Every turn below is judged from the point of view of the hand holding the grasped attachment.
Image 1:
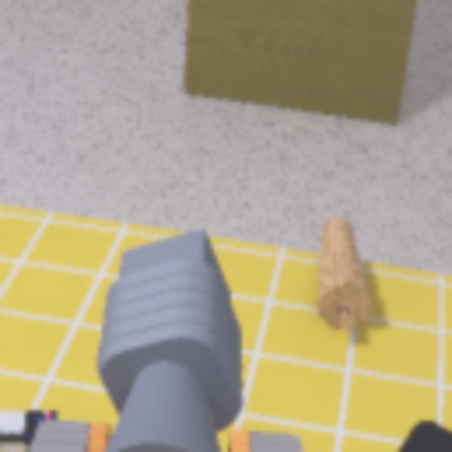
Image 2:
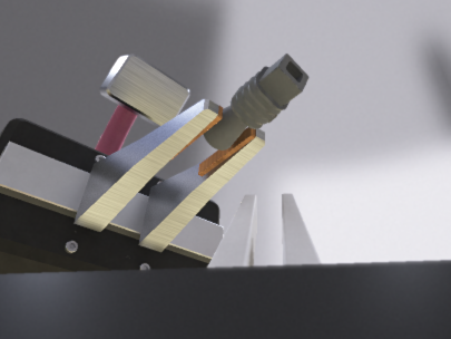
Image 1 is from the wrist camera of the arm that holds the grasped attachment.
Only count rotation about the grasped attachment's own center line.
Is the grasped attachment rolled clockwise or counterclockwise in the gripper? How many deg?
counterclockwise, 23°
